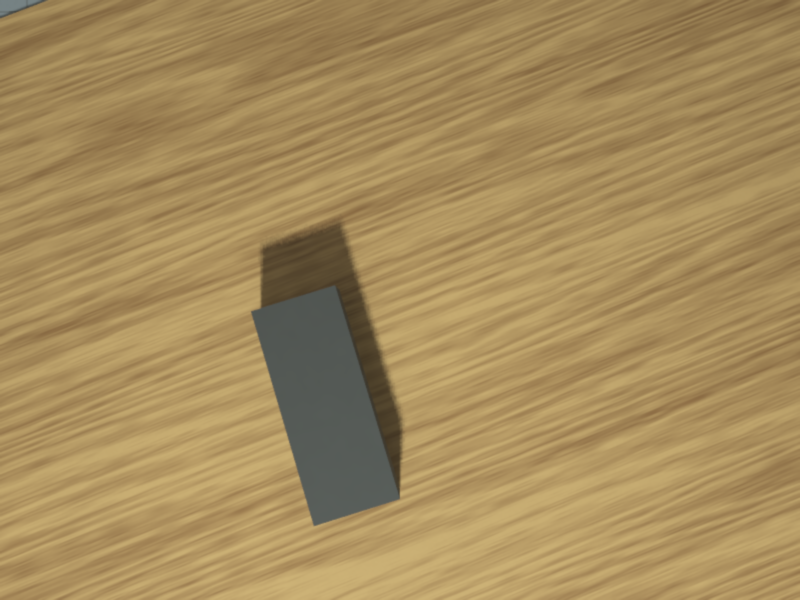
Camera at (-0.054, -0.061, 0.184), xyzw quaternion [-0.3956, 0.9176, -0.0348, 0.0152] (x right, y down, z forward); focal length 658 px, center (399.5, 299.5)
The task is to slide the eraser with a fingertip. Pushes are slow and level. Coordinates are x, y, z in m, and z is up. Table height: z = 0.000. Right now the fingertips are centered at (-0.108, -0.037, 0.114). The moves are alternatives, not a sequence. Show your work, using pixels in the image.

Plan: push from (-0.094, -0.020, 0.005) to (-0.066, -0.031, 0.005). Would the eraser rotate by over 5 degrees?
Center of mass: (327, 402)
Path: (390, 567) to (349, 460)
The line of the push goes through the center of mass.
That leaves almost no lever to turn it.
Answer: No

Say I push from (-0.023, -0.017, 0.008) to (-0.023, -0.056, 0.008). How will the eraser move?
Center of mass: (327, 402)
Path: (198, 379) to (306, 279)
Looking along the push, its line passes 0.028 m left of the center of mass.
Pushing on the left turns it clockwise.
Answer: It slides, and turns clockwise by about 30° (seen from above).

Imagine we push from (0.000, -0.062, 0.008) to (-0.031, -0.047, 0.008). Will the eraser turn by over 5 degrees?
Center of mass: (327, 402)
Path: (266, 201) to (302, 322)
The line of the push goes through the center of mass.
That leaves almost no lever to turn it.
Answer: No

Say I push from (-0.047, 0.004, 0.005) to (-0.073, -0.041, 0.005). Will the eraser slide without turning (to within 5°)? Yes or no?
Center of mass: (327, 402)
Path: (202, 499) to (394, 451)
Looking along the push, its line passes 0.017 m right of the center of mass.
Pushing on the right turns it counterclockwise.
Answer: No
